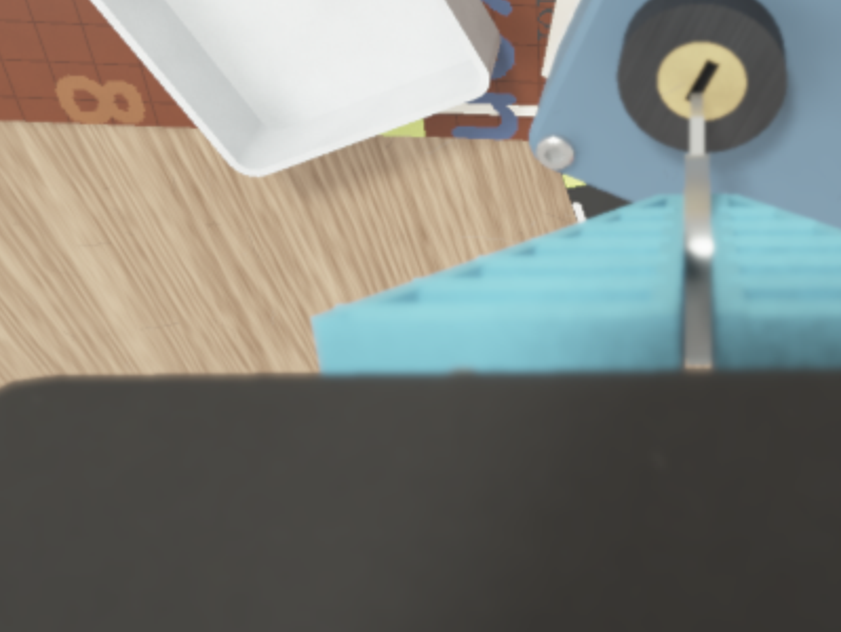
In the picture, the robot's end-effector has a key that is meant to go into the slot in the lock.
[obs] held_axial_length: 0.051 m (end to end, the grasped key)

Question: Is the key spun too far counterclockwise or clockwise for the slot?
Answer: Counterclockwise

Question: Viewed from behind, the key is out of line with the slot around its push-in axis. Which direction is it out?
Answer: Counterclockwise

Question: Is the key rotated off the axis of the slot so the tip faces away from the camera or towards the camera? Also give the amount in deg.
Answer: away, 1.0°

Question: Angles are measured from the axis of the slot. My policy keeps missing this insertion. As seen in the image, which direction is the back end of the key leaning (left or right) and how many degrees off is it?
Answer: Right, 1.9 degrees

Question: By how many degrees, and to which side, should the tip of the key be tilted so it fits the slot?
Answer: 1.9° to the right

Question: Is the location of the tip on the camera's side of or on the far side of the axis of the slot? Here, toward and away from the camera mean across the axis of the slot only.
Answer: far side
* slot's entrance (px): (702, 82)
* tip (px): (696, 99)
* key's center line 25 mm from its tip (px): (697, 189)
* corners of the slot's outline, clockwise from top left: (707, 58), (720, 64), (696, 105), (684, 99)
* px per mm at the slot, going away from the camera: 5.5
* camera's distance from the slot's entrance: 15.3 cm
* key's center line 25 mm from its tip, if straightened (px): (690, 192)
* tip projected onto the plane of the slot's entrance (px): (697, 92)
